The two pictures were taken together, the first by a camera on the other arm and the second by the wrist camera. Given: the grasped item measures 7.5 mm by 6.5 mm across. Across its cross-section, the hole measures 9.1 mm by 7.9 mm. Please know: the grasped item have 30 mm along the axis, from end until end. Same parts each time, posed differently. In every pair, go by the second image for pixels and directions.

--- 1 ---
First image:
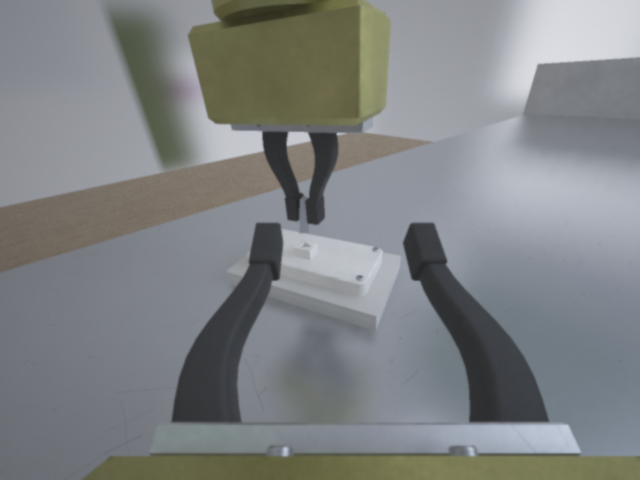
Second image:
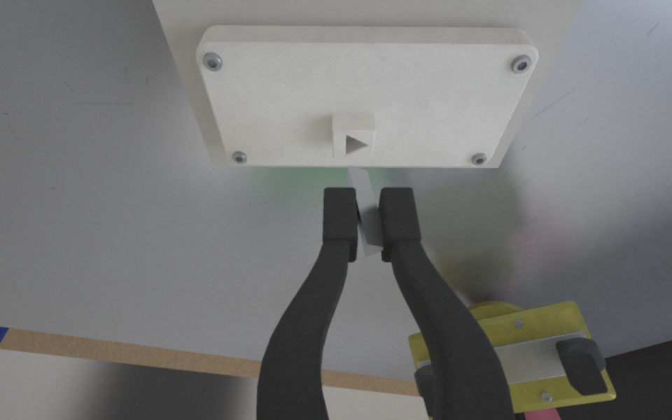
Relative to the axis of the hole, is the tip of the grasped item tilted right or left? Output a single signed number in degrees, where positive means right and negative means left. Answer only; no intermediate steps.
-9

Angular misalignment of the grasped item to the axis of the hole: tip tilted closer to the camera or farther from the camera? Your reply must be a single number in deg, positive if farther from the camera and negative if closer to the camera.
-3

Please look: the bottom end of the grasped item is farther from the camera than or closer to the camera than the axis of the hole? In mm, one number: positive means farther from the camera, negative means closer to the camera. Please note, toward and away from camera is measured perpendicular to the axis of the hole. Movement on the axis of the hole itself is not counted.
0

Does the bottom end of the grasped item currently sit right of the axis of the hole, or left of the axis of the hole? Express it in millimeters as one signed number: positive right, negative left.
0
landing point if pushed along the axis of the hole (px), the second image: (353, 146)
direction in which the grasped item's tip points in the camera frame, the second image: [-0.15, -0.80, 0.58]

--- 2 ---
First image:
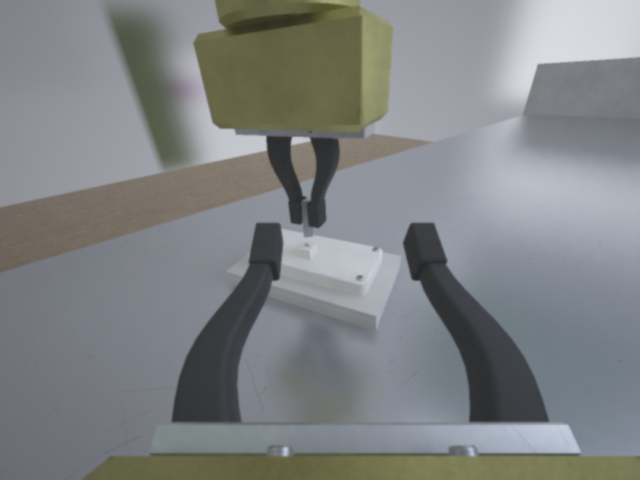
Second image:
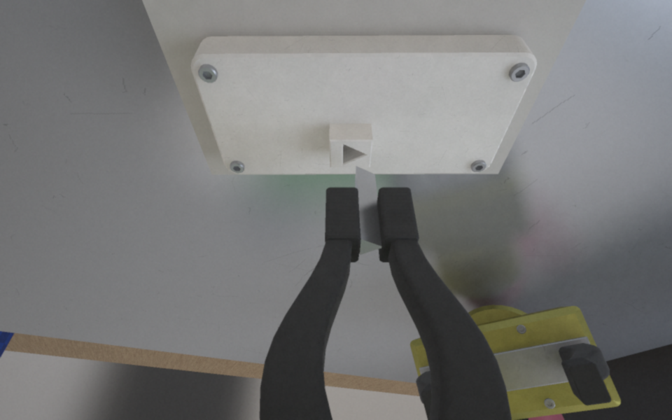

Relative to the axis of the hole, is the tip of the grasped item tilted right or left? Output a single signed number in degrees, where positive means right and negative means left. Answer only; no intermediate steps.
-1

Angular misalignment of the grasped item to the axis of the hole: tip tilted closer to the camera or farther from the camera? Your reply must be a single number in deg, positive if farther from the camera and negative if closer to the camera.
+3

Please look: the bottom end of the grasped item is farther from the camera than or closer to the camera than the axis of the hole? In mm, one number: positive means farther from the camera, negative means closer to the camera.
0

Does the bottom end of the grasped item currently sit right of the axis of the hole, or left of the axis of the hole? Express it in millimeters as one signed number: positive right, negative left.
+4
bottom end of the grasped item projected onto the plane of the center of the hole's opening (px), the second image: (360, 155)
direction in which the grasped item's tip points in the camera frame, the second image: [-0.01, -0.75, 0.67]

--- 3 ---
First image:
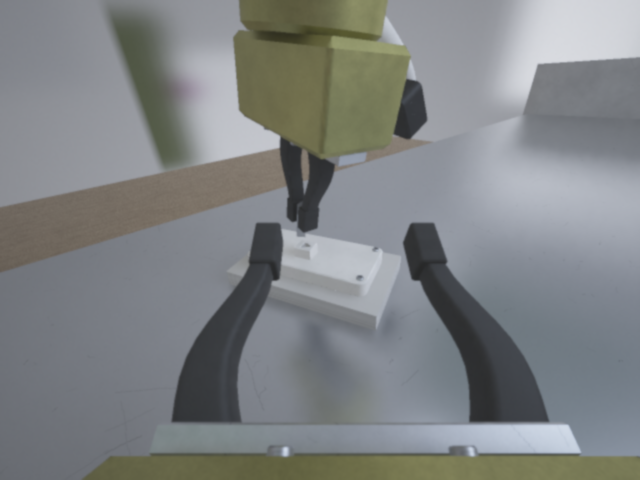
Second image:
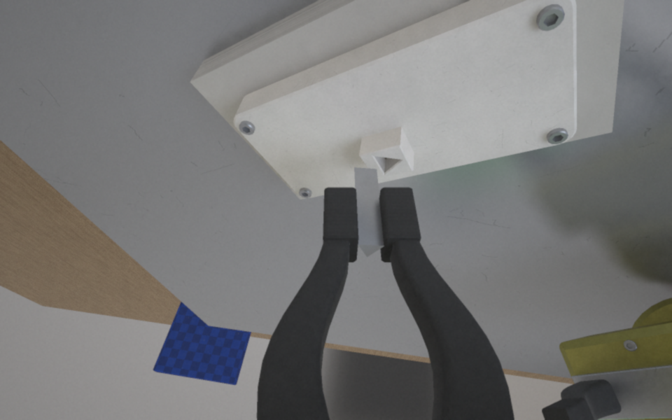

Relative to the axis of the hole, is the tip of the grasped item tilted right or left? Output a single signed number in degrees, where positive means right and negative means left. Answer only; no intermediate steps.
-9

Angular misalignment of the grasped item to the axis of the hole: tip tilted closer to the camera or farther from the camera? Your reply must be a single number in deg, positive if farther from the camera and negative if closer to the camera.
+4

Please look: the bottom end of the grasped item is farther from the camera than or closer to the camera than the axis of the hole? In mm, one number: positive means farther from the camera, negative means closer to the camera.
-1

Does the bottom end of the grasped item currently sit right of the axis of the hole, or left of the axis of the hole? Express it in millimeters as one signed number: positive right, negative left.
-7
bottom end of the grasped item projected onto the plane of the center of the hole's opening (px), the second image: (366, 160)
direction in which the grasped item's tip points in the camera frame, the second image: [0.00, -0.78, 0.62]

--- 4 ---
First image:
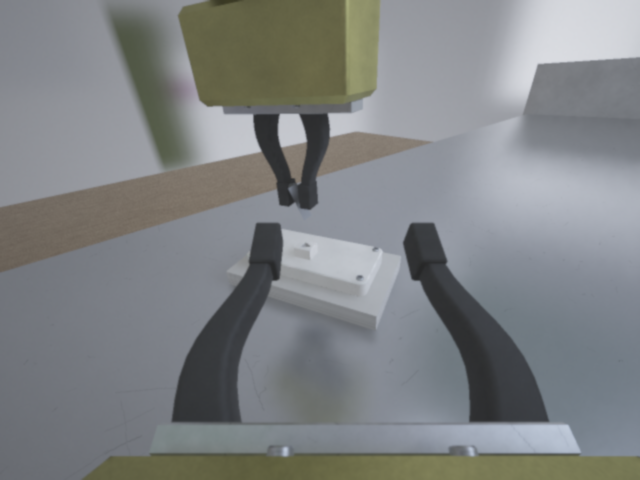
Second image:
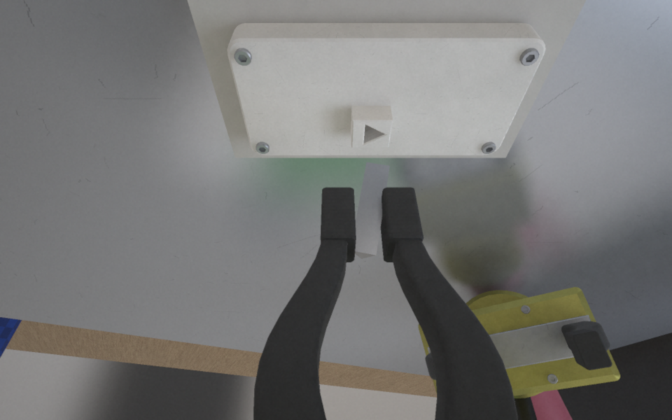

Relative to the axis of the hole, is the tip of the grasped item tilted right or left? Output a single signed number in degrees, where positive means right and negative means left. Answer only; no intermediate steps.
+13

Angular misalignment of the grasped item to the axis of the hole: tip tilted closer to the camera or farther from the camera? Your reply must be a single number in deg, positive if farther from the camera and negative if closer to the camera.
-13

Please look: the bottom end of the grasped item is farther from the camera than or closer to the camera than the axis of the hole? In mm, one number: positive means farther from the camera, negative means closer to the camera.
-5

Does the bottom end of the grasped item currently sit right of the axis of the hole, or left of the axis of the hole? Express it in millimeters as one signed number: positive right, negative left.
+1
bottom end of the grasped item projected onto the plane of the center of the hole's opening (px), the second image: (372, 123)
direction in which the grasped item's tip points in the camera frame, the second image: [0.19, -0.90, 0.39]

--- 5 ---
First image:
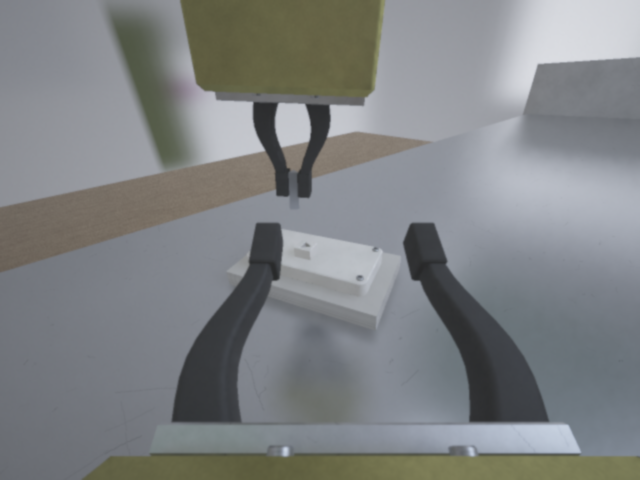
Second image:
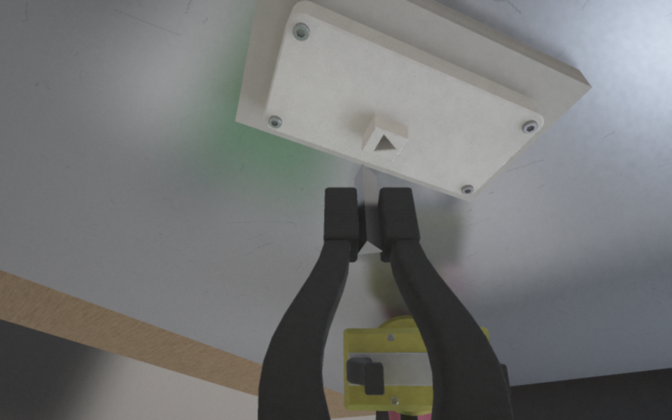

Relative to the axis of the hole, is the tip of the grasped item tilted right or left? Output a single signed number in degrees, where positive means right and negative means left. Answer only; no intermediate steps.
-5

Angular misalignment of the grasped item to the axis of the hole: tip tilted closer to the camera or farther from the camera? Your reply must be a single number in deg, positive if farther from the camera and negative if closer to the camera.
-2

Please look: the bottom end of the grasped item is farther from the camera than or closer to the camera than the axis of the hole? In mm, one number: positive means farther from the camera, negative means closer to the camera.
-11

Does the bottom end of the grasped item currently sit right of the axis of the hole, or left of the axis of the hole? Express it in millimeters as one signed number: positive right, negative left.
-7
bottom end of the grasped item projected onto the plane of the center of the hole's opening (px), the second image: (366, 122)
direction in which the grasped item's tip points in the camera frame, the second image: [0.00, -0.78, 0.62]
